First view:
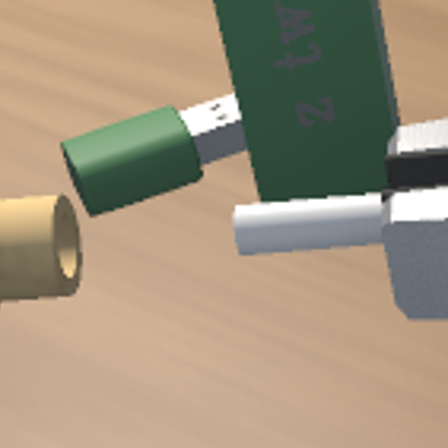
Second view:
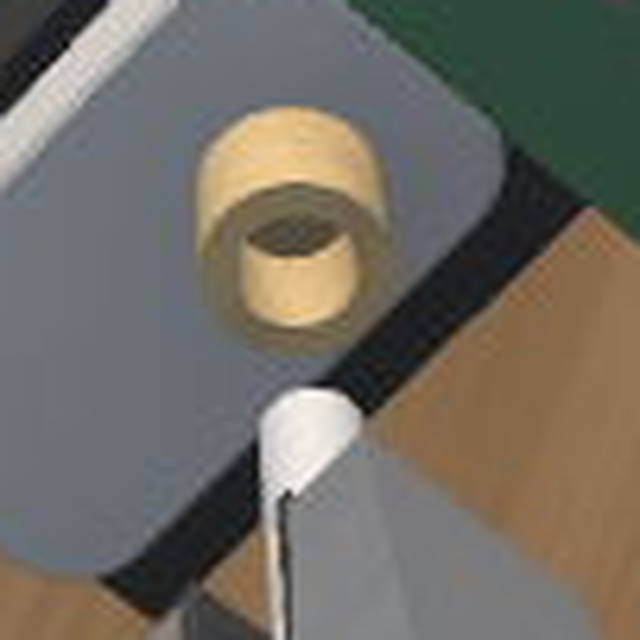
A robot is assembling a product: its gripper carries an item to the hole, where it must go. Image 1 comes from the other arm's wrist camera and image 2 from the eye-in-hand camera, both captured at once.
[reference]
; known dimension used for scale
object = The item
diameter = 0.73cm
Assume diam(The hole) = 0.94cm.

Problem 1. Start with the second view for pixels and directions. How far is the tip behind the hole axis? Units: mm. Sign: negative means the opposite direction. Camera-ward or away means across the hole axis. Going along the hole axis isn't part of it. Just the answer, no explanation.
0.0
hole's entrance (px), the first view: (67, 245)
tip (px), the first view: (239, 230)
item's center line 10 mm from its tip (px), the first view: (308, 224)
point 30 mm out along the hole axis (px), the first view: (272, 227)
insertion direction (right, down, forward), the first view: [-1.00, 0.09, 0.03]
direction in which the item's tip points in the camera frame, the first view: [-1.00, 0.08, 0.03]
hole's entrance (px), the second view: (296, 270)
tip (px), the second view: (312, 435)
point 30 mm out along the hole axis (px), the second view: (316, 470)
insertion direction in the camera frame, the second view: [0.00, -0.41, 0.91]
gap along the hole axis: 25.2 mm
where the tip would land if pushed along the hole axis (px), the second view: (296, 271)
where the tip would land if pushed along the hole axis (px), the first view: (67, 245)
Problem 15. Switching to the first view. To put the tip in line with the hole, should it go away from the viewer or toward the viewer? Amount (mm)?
away, 0.1 mm
